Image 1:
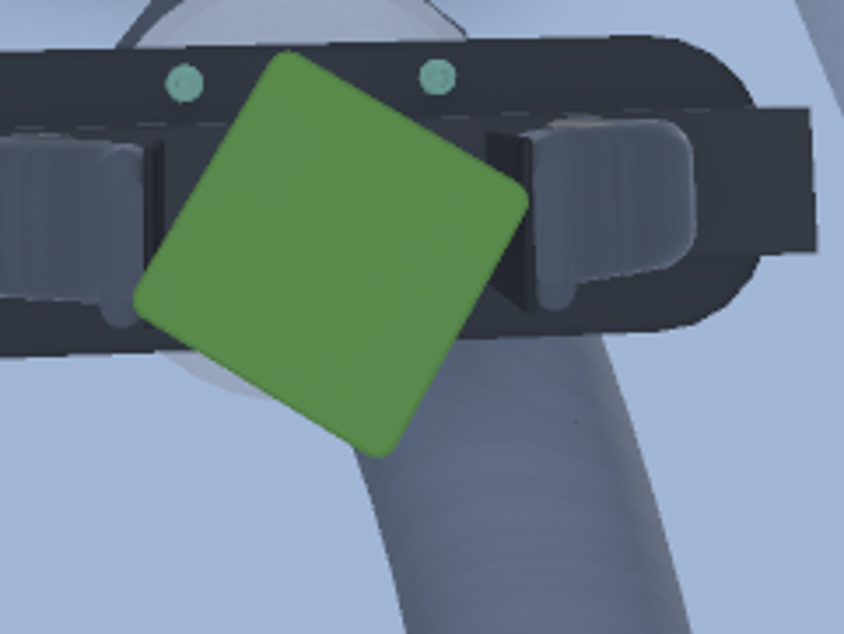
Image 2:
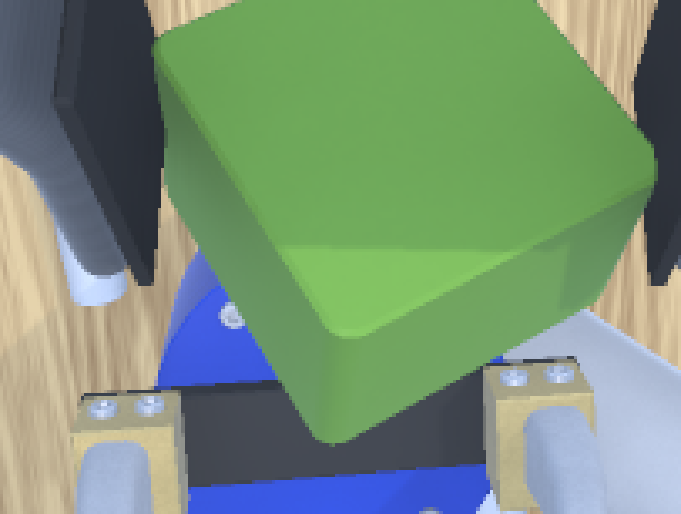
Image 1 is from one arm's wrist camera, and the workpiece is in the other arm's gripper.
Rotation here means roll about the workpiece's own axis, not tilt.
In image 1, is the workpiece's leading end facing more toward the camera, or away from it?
toward
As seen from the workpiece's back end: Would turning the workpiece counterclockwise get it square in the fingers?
no
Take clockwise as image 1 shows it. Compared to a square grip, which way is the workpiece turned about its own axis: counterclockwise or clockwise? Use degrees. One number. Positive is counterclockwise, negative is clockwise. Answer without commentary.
-32
